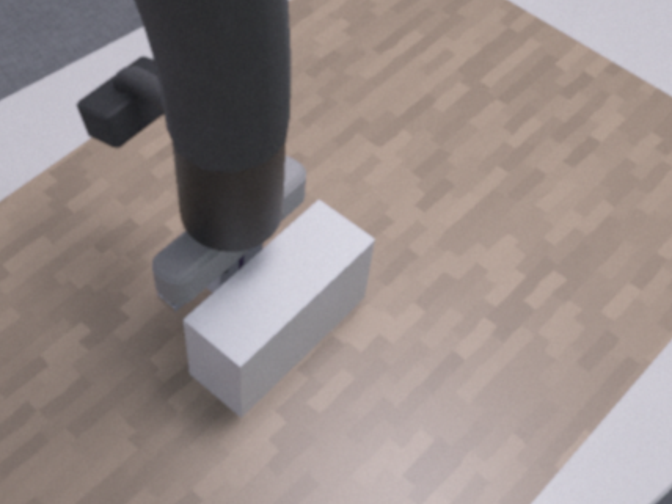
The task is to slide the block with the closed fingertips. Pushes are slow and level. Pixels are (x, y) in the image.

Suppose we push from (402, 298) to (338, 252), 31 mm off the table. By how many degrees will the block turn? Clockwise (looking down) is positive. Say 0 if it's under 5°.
-23
